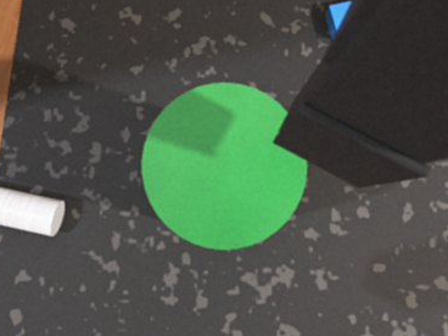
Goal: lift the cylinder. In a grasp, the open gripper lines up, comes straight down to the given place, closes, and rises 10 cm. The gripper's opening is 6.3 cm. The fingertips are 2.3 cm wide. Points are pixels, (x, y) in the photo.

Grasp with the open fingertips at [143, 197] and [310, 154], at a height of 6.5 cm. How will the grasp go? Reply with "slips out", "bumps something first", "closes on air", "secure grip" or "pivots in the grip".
secure grip
